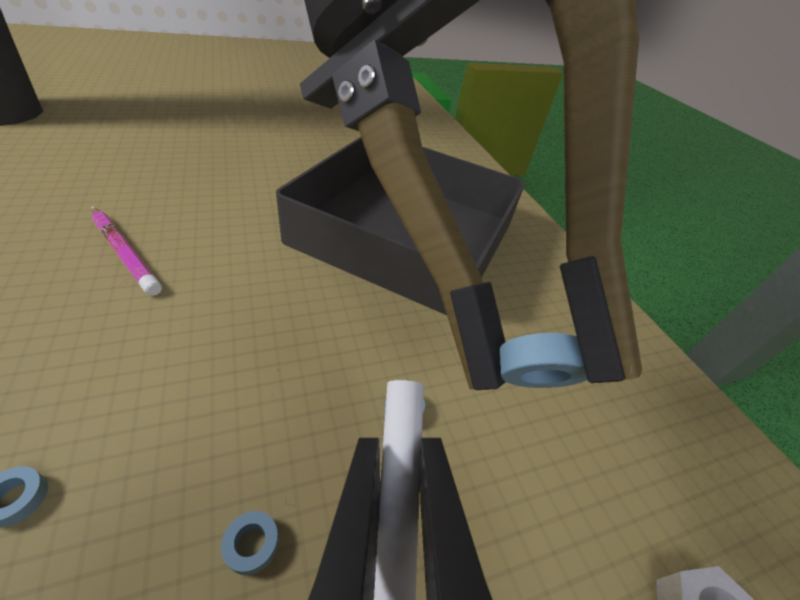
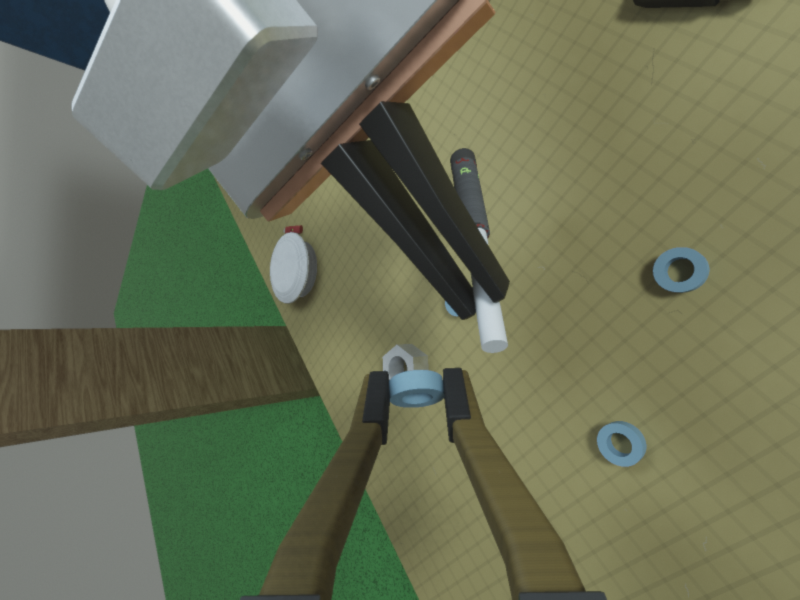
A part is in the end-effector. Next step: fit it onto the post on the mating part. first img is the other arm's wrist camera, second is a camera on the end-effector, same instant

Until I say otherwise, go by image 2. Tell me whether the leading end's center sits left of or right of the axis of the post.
Left

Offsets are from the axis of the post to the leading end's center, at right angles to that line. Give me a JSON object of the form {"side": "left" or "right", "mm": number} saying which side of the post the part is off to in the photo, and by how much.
{"side": "left", "mm": 30.5}
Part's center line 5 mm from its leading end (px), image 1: (543, 357)
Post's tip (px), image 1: (405, 384)
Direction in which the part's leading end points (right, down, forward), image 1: [-0.06, 0.89, -0.45]
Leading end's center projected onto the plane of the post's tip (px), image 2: (415, 373)
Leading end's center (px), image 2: (415, 380)
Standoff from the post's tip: 3.1 mm
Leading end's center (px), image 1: (545, 377)

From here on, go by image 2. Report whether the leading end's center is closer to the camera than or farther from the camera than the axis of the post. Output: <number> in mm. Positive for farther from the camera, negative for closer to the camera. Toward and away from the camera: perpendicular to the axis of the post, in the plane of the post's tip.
16.4

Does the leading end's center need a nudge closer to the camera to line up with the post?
Yes

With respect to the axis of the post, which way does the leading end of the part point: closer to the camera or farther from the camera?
Closer

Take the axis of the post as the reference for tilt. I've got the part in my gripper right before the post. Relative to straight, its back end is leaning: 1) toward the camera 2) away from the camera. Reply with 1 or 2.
2
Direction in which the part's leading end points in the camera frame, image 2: [-0.07, -0.84, 0.55]
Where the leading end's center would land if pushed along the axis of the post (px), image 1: (546, 389)
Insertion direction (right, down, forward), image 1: [-0.06, 0.93, -0.38]
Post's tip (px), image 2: (494, 346)

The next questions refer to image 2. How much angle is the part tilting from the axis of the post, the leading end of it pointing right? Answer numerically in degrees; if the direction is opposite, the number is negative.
-3

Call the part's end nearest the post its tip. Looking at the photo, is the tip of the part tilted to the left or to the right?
To the left.
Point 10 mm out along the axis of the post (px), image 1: (407, 346)
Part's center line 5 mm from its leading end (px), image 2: (416, 392)
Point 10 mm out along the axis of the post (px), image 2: (498, 371)

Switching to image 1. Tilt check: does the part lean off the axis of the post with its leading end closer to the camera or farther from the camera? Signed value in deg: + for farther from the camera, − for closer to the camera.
-5

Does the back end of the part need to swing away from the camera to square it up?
No
